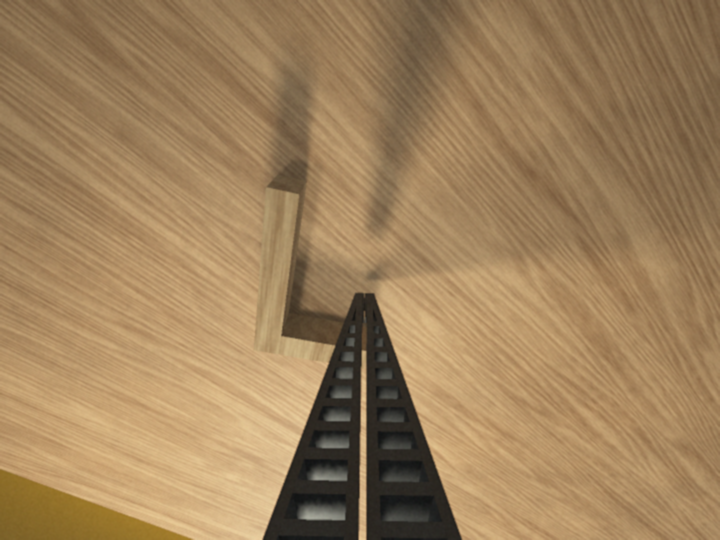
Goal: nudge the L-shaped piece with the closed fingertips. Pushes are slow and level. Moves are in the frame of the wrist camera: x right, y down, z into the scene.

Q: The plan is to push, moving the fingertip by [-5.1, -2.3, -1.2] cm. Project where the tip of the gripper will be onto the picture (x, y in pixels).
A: [262, 252]

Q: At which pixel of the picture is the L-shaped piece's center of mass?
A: [295, 298]

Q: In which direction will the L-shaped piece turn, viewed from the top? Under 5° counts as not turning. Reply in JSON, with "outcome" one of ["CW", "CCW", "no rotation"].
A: {"outcome": "CCW"}

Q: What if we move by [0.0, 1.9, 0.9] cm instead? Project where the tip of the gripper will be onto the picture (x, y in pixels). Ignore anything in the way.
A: [364, 328]

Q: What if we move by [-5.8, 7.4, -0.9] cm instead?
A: [250, 442]
